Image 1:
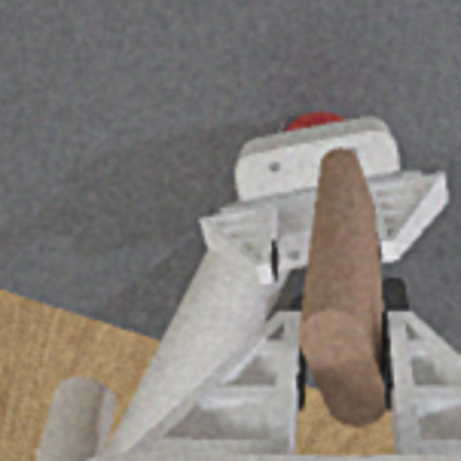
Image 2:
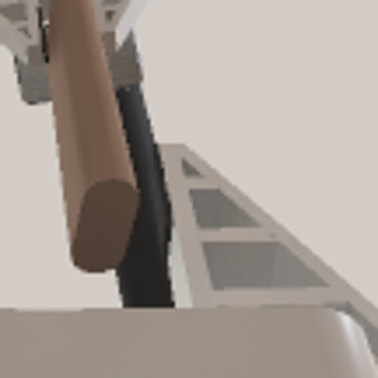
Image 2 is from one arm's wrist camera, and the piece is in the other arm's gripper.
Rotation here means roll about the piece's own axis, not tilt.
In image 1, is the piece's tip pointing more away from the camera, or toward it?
Away

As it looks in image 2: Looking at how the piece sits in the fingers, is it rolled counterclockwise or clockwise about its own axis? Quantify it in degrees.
18° clockwise
